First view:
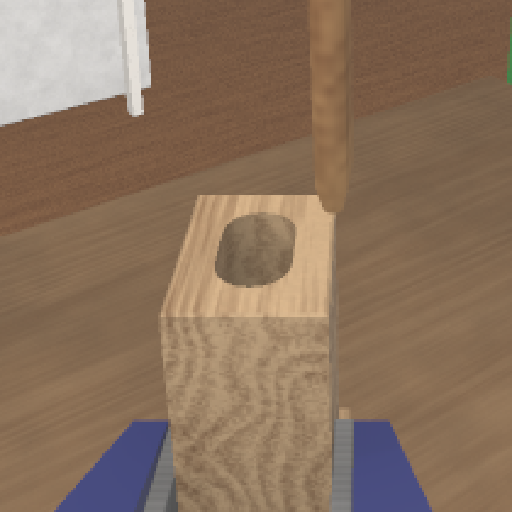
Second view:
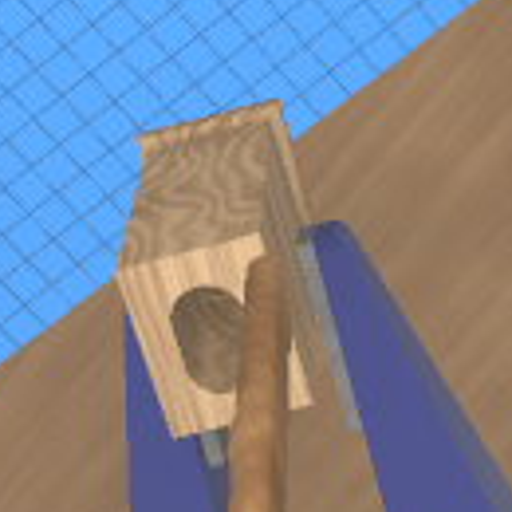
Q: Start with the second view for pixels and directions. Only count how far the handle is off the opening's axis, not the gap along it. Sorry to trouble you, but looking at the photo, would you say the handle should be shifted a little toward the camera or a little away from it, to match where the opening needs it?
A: away
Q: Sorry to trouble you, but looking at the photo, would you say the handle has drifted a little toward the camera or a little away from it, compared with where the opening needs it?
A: toward
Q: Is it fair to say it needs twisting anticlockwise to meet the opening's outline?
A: Yes
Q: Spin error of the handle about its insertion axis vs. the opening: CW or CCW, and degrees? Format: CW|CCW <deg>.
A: CW 5
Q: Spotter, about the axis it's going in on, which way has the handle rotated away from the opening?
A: Clockwise
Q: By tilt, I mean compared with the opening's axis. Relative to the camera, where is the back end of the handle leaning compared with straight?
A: Away from the camera
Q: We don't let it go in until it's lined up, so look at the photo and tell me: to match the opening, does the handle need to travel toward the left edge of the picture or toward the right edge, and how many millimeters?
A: Toward the left edge, 5.6 mm
